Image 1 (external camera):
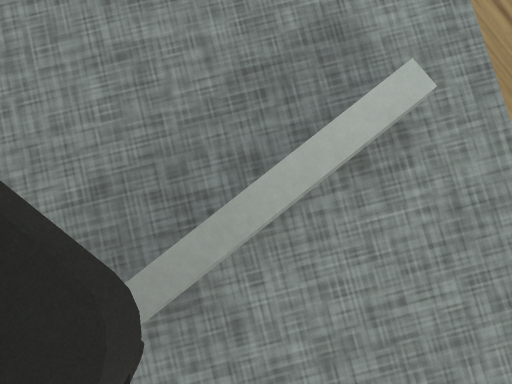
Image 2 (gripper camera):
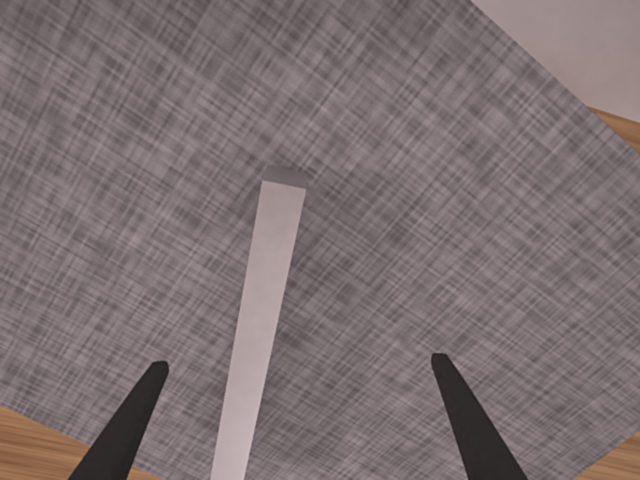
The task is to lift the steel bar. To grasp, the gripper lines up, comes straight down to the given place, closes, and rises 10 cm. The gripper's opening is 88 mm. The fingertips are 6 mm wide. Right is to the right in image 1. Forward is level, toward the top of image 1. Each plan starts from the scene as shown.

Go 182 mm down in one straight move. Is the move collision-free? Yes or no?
No

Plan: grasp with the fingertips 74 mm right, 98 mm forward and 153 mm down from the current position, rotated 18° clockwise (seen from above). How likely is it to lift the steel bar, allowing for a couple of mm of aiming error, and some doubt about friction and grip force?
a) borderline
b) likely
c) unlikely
c

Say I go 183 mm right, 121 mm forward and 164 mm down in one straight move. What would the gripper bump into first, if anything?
Nothing

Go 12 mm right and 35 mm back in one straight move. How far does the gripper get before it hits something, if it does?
All the way
